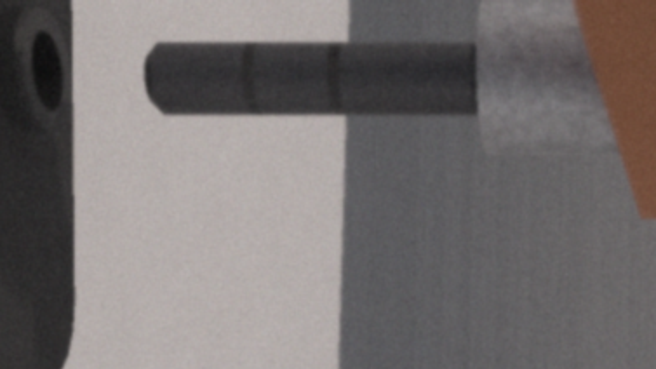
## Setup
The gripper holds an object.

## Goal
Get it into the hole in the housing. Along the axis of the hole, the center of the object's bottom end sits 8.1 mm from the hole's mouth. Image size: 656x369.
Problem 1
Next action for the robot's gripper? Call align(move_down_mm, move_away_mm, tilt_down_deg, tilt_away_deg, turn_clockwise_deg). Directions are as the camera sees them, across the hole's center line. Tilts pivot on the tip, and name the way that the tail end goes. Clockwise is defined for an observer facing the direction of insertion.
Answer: align(-0.7, -3.2, 0, 0, 0)
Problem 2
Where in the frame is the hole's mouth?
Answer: (47, 71)
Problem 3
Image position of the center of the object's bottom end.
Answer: (151, 79)
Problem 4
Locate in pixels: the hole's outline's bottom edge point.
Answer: (51, 111)
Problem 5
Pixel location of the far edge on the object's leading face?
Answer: (159, 78)
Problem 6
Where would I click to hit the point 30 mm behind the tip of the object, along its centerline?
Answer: (485, 78)
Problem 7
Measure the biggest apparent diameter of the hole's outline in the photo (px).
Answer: 82 px
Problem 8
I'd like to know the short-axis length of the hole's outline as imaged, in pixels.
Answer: 31 px
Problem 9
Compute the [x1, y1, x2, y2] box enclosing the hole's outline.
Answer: [30, 30, 62, 111]
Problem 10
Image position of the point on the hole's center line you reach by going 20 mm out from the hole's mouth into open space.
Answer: (274, 70)
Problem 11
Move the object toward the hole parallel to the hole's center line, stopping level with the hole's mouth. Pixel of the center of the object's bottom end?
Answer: (62, 79)
